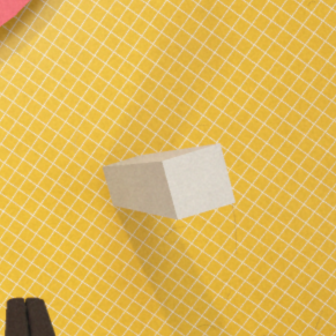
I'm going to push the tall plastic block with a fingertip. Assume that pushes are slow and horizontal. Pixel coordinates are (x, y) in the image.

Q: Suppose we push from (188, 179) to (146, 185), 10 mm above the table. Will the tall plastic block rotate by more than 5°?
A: Yes.
